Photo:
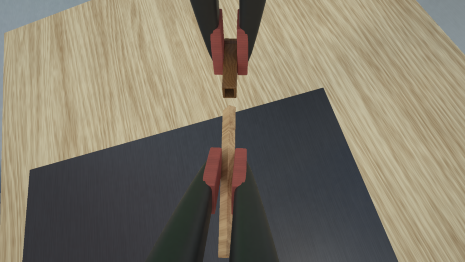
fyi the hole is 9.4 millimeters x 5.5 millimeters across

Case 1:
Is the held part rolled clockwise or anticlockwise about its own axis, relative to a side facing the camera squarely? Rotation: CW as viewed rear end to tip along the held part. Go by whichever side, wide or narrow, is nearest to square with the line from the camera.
clockwise
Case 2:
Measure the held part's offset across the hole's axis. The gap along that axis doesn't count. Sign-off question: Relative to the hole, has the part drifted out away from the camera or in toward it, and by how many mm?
Out away from the camera, 3.9 mm
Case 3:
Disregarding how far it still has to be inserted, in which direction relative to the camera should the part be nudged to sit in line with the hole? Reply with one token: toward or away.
toward
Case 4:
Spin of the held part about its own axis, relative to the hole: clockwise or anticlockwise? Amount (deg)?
Can't tell exactly from this view: probably between 50 degrees clockwise and 18 degrees clockwise. A closer look or another angle would help.
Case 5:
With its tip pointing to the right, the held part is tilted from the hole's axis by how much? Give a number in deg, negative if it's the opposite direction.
-1
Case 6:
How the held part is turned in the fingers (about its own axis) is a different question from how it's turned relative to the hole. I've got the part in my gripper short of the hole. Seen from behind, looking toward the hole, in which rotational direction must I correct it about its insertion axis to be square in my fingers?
Counter-clockwise
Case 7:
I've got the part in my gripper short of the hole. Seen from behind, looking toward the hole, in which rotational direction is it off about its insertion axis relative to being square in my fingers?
Clockwise
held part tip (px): (229, 108)
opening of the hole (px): (229, 93)
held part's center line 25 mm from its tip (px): (228, 148)
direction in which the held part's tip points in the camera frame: [0.02, -0.90, 0.43]
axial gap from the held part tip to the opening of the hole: 8.5 mm
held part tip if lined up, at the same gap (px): (228, 105)
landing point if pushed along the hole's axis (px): (229, 96)
